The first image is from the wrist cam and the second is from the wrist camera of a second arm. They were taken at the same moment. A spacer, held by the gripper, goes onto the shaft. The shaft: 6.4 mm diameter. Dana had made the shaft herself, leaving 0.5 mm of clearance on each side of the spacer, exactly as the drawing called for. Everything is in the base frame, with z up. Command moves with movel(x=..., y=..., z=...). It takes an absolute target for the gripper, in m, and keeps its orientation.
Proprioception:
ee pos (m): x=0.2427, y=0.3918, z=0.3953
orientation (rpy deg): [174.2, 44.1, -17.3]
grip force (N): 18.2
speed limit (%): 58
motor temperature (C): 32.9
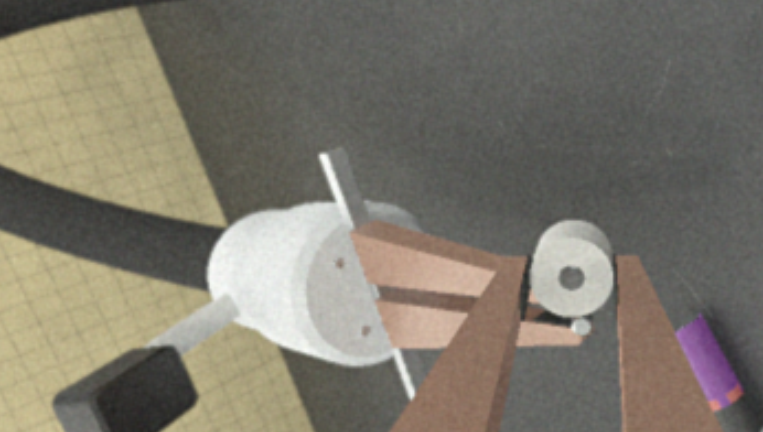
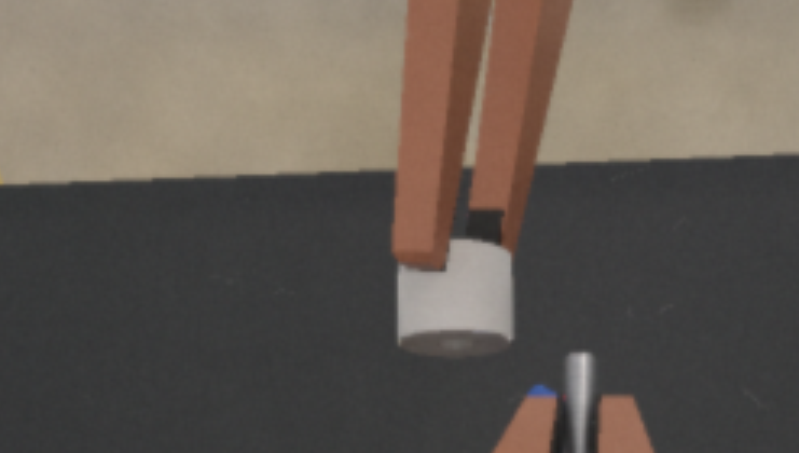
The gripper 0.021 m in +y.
movel(x=0.2427, y=0.4128, z=0.3953)
